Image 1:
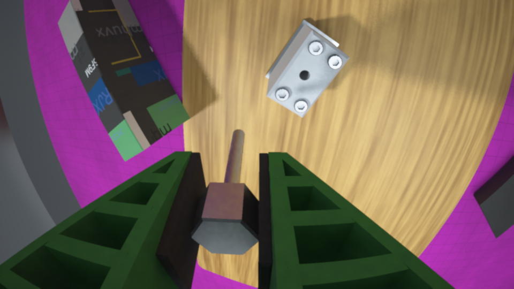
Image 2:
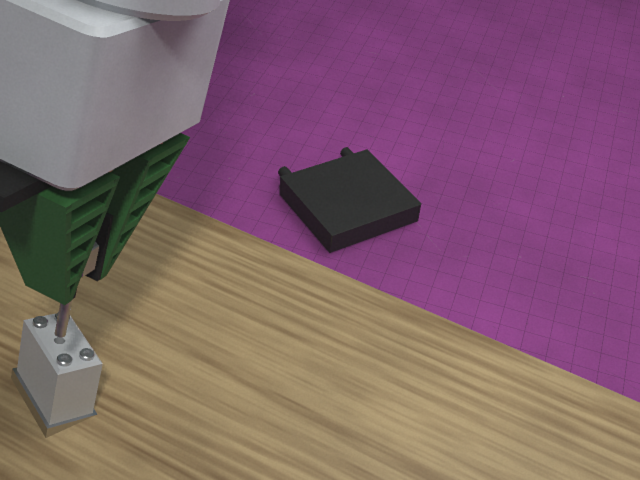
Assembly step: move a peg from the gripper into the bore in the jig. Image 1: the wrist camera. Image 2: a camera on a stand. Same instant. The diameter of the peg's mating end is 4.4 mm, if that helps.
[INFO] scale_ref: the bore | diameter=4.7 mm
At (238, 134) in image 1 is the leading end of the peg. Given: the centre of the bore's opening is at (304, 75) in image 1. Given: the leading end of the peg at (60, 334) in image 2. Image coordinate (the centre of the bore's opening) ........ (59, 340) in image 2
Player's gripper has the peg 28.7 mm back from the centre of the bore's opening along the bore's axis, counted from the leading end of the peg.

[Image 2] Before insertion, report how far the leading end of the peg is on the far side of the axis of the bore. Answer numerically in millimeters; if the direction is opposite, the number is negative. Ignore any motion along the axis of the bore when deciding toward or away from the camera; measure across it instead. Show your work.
Image 2: tip at (60, 334), bore at (59, 340)
Image 1: tip at (238, 134), bore at (304, 75)
Let g be the gap along the axis, d the offset away from image 2's camera, and s the offset to the right in image 2
s ≈ -0.1 mm
In image 2 it looks 2.5 mm out along the axis: 0.75 g + 0.66 d = 2.5
In image 1 it looks -28.3 mm across the axis (right is positive): 0.99 d + 0.14 s = -28.3
Solving: g = 28.5 mm, d = -28.6 mm
Answer: -28.6
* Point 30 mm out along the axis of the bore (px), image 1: (313, 103)
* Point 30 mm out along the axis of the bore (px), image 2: (68, 287)
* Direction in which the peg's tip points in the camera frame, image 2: [-0.28, 0.84, 0.47]
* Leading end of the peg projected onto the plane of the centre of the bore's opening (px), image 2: (51, 386)
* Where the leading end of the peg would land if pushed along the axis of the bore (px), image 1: (248, 101)
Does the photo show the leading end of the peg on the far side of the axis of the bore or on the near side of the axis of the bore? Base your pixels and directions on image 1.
Far side
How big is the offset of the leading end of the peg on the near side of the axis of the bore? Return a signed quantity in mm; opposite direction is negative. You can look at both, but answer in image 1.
-14.2
